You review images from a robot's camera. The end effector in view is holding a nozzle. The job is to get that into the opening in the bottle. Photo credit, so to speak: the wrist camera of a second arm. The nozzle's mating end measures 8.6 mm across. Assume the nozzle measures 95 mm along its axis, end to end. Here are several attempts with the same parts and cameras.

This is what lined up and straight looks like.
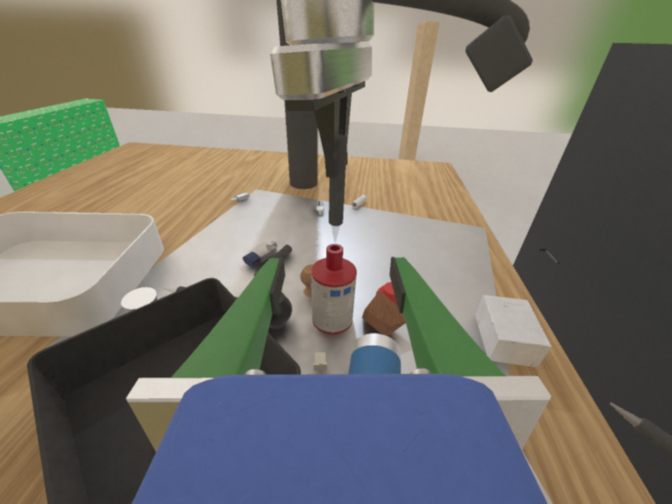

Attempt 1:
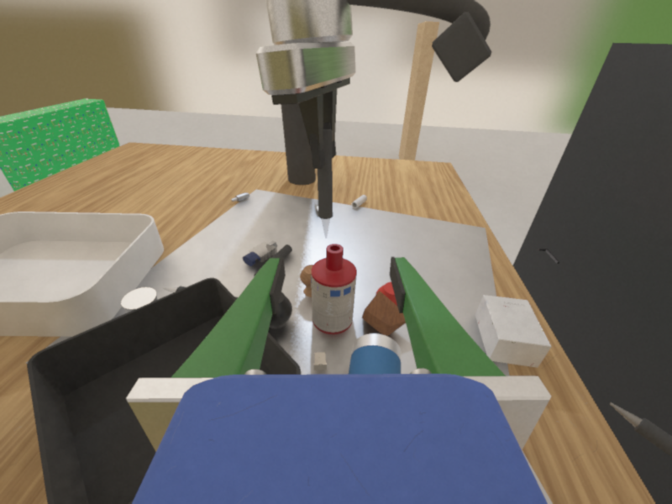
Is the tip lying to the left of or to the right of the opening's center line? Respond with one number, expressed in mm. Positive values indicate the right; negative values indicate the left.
-8.5
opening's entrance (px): (334, 248)

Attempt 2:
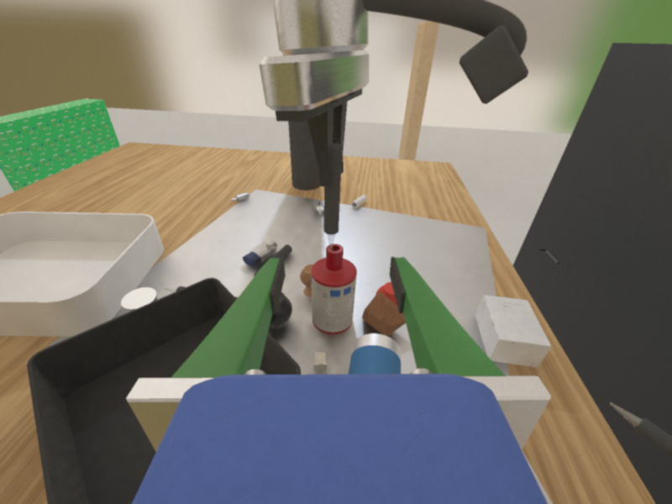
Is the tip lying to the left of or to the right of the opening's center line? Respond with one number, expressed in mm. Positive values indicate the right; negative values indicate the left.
-3.8
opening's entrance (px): (334, 248)

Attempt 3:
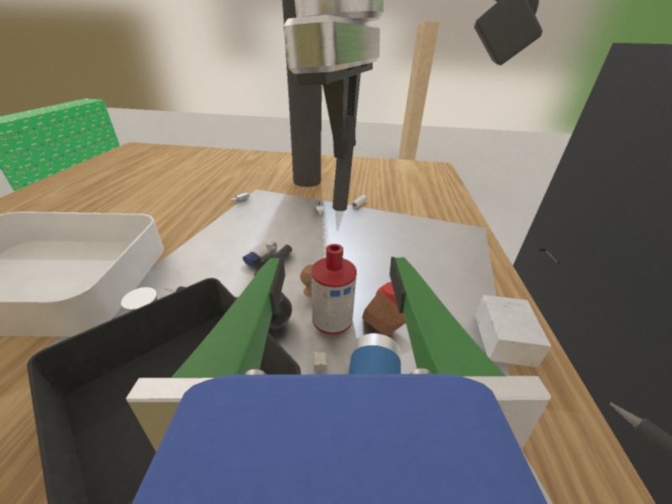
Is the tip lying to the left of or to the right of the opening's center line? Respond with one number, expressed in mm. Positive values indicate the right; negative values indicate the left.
1.8
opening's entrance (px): (334, 248)
